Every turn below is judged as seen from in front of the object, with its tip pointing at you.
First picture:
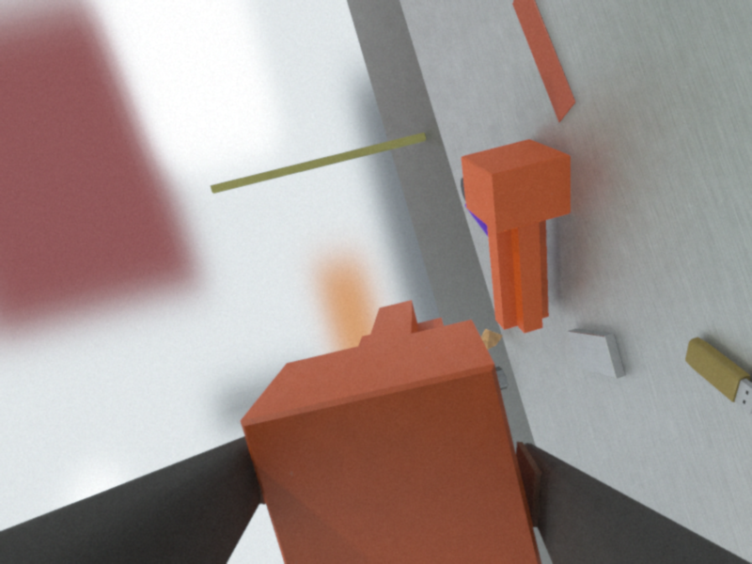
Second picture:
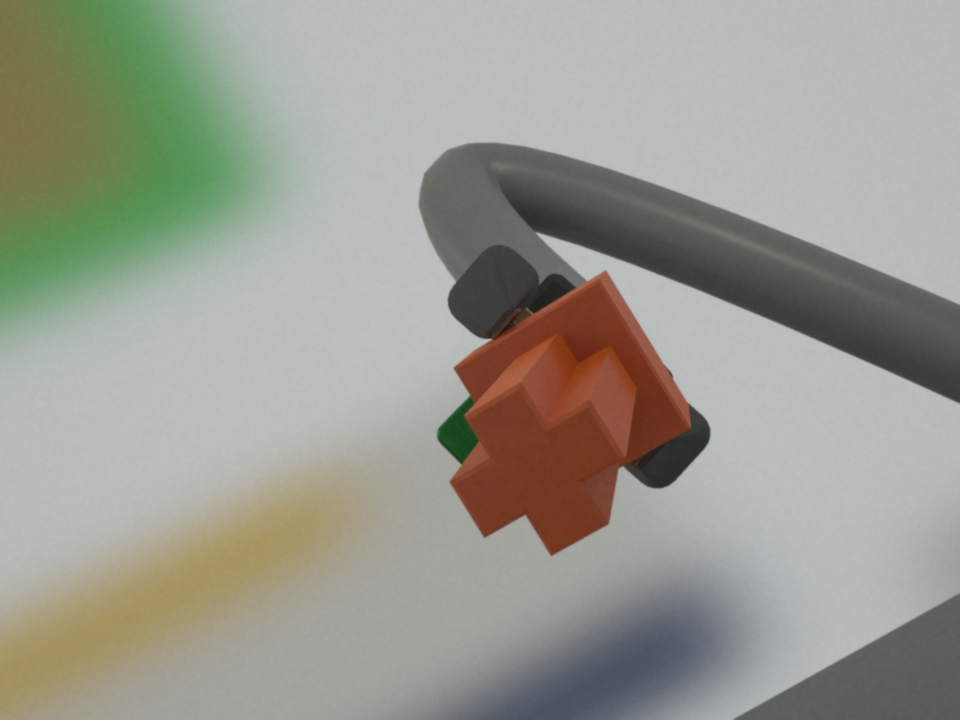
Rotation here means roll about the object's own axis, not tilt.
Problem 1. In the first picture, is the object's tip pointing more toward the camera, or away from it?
Away
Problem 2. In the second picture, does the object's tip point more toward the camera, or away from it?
Toward
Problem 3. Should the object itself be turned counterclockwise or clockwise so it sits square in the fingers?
Counterclockwise
